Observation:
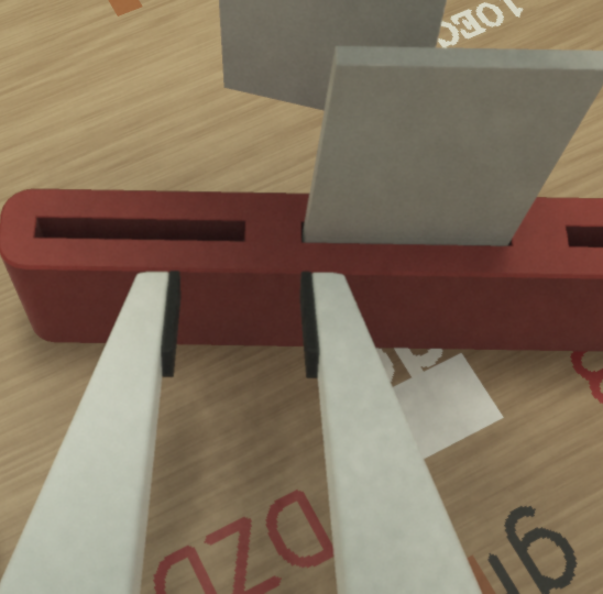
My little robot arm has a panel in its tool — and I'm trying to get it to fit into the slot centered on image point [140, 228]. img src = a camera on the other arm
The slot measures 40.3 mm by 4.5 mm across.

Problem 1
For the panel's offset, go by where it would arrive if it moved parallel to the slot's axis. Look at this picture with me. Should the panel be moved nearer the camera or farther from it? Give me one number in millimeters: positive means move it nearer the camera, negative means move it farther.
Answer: +26.6 mm
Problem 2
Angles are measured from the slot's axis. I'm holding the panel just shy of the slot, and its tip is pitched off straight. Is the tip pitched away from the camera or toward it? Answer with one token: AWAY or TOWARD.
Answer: TOWARD
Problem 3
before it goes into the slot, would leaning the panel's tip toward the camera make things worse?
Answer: yes
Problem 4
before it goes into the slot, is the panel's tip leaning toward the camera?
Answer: yes
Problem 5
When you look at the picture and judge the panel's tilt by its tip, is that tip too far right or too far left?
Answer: The tip is too far right.
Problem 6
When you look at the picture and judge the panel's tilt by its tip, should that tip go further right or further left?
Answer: The tip should go further left.
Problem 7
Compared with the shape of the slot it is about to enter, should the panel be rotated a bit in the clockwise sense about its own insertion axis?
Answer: No
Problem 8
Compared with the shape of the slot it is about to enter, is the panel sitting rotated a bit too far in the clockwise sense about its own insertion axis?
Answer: Yes
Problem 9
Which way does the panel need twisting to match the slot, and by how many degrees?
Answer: Counterclockwise, 17°
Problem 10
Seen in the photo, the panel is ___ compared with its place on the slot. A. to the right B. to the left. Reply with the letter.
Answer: A
